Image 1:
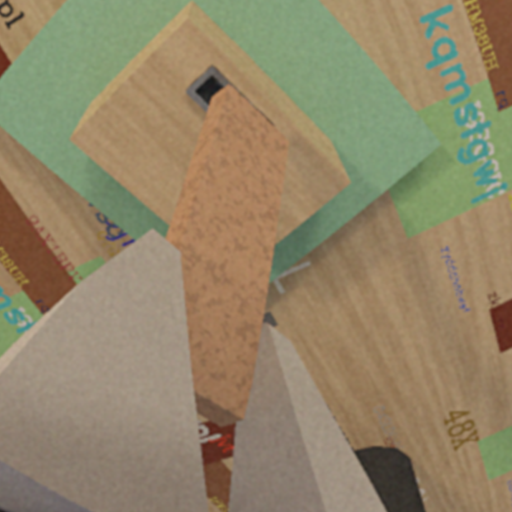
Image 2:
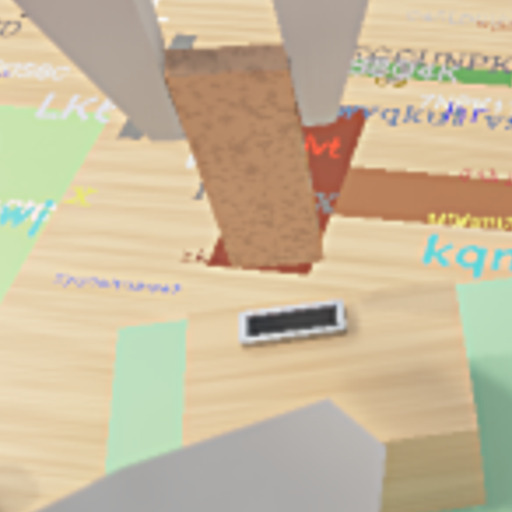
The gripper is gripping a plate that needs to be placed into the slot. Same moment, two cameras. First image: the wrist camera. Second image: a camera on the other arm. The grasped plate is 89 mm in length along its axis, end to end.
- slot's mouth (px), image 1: (231, 111)
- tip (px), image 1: (251, 118)
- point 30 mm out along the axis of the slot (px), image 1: (235, 147)
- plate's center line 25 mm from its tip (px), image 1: (238, 174)
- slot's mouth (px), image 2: (291, 320)
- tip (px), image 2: (277, 254)
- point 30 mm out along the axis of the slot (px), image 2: (270, 246)
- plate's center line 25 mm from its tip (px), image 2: (266, 210)
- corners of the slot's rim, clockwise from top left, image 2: (246, 316), (336, 304), (337, 324), (246, 336)
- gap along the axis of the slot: 20.1 mm
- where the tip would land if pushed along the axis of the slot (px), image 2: (291, 303)
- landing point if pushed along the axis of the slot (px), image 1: (247, 97)

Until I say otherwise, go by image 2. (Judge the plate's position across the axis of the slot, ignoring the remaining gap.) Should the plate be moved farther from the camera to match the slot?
No

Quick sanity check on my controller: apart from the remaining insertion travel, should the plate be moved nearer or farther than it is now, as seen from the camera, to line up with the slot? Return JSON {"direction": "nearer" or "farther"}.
{"direction": "nearer"}

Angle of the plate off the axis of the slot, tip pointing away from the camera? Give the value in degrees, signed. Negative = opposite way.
19

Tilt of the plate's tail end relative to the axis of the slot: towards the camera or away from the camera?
towards
